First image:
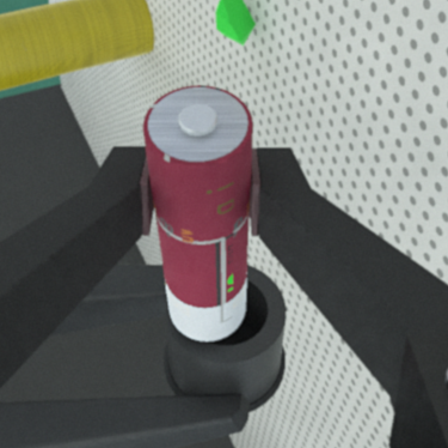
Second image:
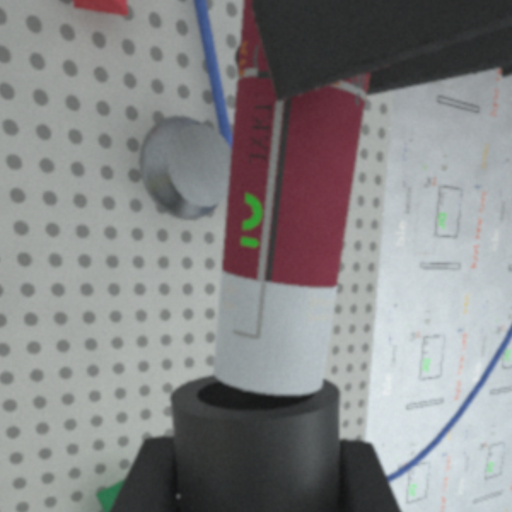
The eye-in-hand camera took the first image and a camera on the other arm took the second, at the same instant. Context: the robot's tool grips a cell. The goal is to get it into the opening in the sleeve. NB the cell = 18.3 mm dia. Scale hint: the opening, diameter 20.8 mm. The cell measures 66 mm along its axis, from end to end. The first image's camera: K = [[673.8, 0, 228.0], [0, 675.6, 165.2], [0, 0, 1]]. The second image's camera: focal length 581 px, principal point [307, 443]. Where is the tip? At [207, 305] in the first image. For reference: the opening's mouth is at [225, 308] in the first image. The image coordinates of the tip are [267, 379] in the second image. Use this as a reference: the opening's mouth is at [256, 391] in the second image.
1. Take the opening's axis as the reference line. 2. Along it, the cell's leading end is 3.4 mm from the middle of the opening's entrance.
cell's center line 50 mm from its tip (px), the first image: [200, 178]
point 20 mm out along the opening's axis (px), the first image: [227, 256]
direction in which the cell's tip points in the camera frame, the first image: [0.00, 0.63, 0.78]
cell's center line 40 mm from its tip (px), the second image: [299, 110]
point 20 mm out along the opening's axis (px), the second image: [251, 274]
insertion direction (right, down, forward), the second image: [0.00, 0.93, 0.38]
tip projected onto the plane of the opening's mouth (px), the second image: [268, 398]
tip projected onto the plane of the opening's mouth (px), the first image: [207, 314]
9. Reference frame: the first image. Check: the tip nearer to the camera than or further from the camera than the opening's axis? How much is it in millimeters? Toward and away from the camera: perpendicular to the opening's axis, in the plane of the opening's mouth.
nearer, 2 mm
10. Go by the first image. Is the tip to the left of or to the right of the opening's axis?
left
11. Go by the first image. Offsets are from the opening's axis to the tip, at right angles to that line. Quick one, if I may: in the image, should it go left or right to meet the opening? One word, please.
right
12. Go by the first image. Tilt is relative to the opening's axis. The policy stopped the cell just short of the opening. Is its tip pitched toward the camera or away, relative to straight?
Its tip is pitched away from the camera.
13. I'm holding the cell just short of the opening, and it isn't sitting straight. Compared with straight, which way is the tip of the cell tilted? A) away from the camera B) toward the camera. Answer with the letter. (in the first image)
A
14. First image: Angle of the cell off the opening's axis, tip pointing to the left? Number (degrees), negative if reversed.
-1
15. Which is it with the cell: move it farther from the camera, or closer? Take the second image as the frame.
Move it farther from the camera, 4 mm.
